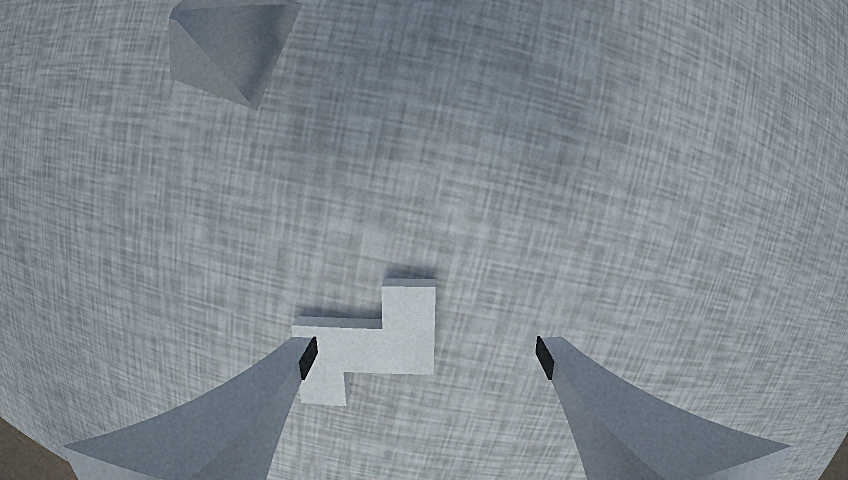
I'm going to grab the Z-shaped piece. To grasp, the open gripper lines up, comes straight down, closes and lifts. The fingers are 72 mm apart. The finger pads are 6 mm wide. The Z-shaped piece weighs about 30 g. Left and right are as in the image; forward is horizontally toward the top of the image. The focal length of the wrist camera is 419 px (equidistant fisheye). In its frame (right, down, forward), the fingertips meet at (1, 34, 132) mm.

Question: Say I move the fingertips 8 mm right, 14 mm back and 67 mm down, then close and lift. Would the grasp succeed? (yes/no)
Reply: yes
